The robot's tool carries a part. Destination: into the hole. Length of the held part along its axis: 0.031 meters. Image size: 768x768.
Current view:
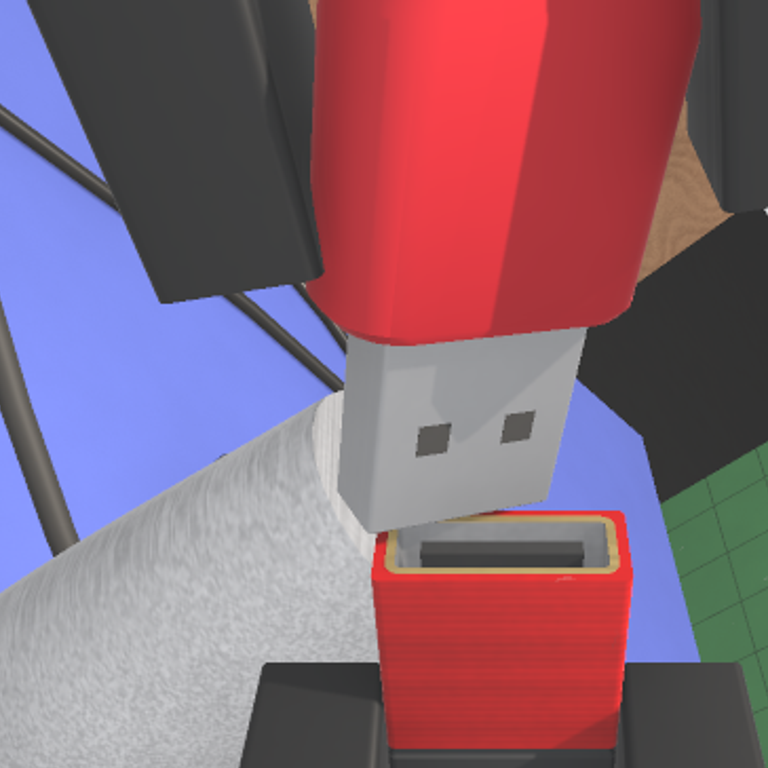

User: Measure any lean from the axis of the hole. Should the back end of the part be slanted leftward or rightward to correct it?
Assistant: It should be slanted leftward.
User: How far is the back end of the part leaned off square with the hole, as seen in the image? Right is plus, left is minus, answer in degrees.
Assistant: 9.6°
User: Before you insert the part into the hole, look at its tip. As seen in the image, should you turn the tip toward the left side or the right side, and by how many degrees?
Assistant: The right side, 9.6 degrees
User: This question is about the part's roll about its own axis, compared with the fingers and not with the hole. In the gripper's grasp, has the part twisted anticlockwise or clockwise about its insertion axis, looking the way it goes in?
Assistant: Anticlockwise
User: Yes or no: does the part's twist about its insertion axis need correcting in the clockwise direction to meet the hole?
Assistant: Yes
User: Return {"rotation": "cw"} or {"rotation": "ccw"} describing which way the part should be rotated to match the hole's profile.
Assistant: {"rotation": "cw"}
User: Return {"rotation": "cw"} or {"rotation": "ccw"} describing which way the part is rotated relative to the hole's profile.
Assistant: {"rotation": "ccw"}
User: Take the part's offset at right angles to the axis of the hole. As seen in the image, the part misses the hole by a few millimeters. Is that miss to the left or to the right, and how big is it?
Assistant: To the left, 3 mm
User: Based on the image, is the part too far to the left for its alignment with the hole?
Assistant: Yes
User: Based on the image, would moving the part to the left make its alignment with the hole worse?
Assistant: Yes
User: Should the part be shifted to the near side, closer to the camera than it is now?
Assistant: Yes
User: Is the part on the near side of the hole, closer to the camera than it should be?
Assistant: No
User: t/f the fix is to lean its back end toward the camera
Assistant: false
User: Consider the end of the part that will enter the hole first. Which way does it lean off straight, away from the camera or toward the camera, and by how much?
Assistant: Away from the camera, 2.7°
